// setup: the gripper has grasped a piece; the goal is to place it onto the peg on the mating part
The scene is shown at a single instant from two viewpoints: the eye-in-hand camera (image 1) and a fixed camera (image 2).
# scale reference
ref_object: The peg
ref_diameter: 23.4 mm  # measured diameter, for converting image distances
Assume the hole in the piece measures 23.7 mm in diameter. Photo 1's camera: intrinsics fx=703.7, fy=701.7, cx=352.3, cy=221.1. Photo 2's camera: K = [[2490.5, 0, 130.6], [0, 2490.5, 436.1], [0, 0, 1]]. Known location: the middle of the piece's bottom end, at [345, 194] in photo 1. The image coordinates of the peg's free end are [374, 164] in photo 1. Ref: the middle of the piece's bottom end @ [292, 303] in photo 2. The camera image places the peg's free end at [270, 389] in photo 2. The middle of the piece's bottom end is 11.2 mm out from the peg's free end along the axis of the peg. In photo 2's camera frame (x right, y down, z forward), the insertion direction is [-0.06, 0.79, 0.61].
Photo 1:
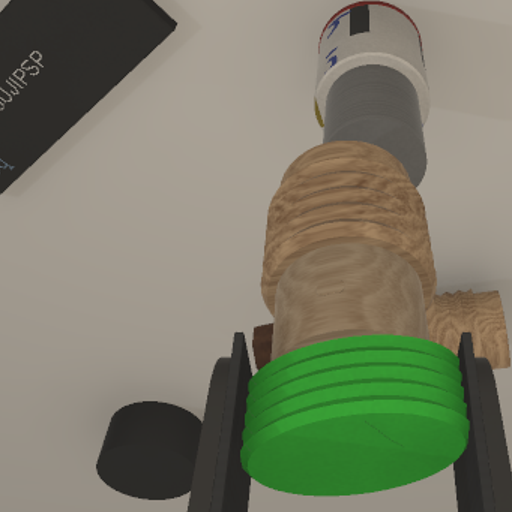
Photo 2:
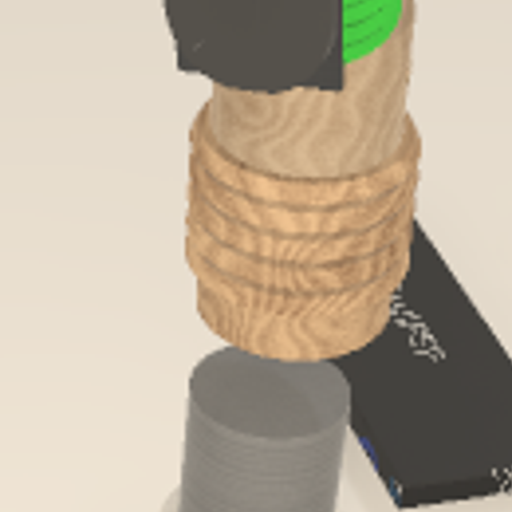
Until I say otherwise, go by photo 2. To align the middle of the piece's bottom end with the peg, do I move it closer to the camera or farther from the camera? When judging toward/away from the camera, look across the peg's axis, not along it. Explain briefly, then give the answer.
Photo 2: leading end at [292, 303], peg at [270, 389]
Photo 1: leading end at [345, 194], peg at [374, 164]
Let g be the gap along the axis, d the offset away from photo 2's camera, and s the offset to the right in photo 2
s ≈ 1.8 mm
In photo 2 it looks 12.5 mm out along the axis: 0.81 g + 0.59 d = 12.5
In photo 1 it looks -6.2 mm across the axis (right is positive): -0.97 d - 0.26 s = -6.2
Solving: g = 11.1 mm, d = 5.9 mm
So: Closer
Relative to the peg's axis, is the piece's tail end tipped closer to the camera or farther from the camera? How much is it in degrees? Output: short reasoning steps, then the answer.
Leading end at [292, 303]
30 mm back along its center line: [306, 123]
If it were straight, that would be at [314, 121]
The difference has a component of 2.7 px closer to the camera
At about 3.73 px/mm, that's 2.7 / 3.73 = 0.7 mm
Its tail end leans asin(0.7 / 30) = 1° that way, so its leading end points farther from the camera
So: 1 degree closer
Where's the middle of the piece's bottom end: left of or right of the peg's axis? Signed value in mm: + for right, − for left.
1.8
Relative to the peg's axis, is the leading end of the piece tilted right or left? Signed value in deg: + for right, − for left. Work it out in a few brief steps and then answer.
Leading end at [292, 303]
30 mm back along its center line: [306, 123]
If it were straight, that would be at [314, 121]
The difference has a component of 7.5 px left
At about 7.38 px/mm, that's 7.5 / 7.38 = 1.0 mm
Its tail end leans asin(1.0 / 30) = 2° that way, so its leading end points right
So: 2
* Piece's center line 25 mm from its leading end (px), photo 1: [348, 278]
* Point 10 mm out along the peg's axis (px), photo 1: [375, 191]
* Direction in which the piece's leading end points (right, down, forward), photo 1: [-0.03, -0.64, 0.76]
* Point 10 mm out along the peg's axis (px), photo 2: [276, 332]
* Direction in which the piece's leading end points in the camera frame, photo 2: [-0.02, 0.78, 0.63]
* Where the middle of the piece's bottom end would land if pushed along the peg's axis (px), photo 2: [285, 366]
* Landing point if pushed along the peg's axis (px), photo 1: [346, 164]
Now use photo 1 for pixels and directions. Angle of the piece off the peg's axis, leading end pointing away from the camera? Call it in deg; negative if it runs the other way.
-1
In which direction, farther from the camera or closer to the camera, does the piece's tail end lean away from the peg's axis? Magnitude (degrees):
1 degree farther
